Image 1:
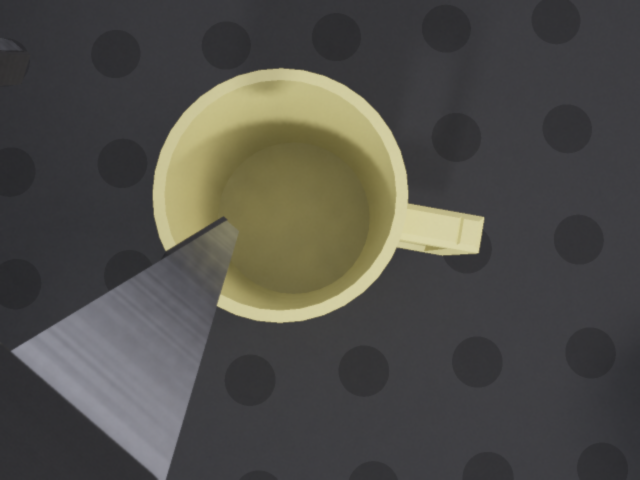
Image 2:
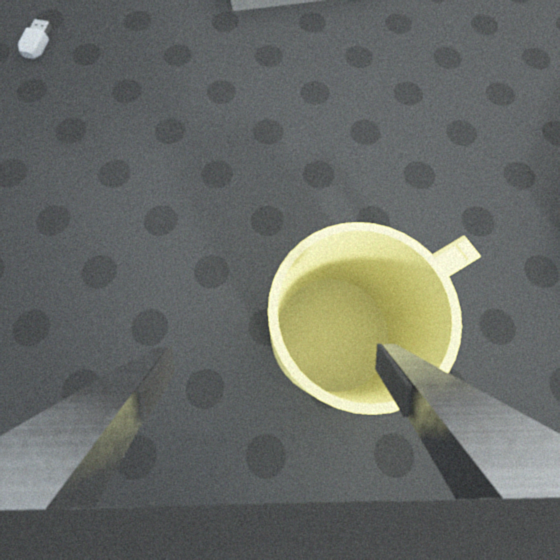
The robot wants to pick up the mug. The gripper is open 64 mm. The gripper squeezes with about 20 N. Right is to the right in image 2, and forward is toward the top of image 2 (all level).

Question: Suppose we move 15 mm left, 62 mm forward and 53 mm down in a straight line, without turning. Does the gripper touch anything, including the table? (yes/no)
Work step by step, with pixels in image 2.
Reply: Path of the gripper's tip: (275, 357) to (248, 241)
Height above the table: 102 mm to 49 mm
After 62 mm, a finger hits the mug at (320, 250).
Answer: yes
